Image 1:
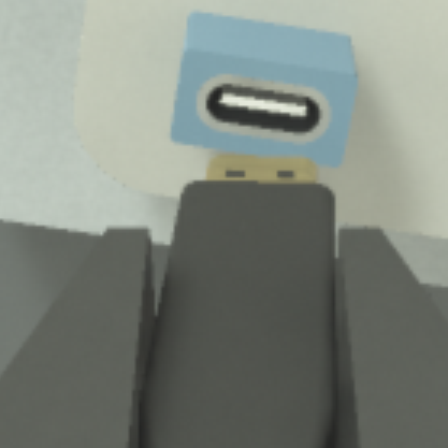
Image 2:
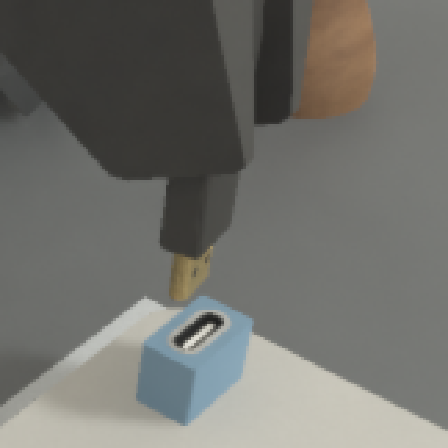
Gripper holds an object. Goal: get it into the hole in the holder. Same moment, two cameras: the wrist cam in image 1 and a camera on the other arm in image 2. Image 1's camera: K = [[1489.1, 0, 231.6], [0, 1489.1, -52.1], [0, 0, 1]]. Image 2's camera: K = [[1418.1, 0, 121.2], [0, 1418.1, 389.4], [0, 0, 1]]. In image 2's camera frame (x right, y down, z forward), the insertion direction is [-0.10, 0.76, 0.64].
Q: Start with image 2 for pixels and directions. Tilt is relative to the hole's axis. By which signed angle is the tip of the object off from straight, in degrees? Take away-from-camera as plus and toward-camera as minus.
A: -2.9°
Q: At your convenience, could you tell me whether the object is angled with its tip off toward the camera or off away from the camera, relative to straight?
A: Toward
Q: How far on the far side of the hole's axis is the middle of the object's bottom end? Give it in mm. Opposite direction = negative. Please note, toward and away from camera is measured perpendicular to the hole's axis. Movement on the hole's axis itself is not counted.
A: +1
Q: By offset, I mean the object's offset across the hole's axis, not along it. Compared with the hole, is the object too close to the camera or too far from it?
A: Too far
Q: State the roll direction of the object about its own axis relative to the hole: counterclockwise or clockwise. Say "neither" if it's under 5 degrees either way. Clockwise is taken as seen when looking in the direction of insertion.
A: Counterclockwise
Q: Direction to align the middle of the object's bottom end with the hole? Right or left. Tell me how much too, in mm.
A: Right, 2 mm
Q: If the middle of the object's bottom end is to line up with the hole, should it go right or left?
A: Right
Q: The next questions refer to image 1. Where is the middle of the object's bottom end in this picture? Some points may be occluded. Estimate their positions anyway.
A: [262, 169]
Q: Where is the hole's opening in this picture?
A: [263, 108]
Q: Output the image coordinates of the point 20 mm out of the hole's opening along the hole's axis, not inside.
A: [264, 226]
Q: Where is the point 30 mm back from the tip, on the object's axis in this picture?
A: [239, 410]
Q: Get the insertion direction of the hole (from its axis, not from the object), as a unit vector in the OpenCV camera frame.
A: [0.02, -0.28, 0.96]
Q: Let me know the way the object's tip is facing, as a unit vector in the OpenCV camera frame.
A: [0.06, -0.31, 0.95]
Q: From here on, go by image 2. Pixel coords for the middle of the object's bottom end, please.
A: [188, 285]
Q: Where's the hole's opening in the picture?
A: [199, 331]
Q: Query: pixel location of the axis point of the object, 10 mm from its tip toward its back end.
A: [198, 214]
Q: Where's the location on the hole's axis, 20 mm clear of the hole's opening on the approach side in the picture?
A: [221, 195]
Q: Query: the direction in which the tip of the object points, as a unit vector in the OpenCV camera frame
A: [-0.09, 0.79, 0.60]
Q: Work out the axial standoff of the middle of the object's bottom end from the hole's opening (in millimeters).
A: 6 mm
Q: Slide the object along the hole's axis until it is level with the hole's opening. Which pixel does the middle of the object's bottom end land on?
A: [182, 324]
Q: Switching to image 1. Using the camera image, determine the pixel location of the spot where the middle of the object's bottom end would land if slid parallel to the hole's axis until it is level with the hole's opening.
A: [262, 137]
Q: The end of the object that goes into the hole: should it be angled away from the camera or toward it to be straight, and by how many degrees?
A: Away from the camera, 1.5°
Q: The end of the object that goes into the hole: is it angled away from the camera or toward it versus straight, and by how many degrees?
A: Toward the camera, 1.5°
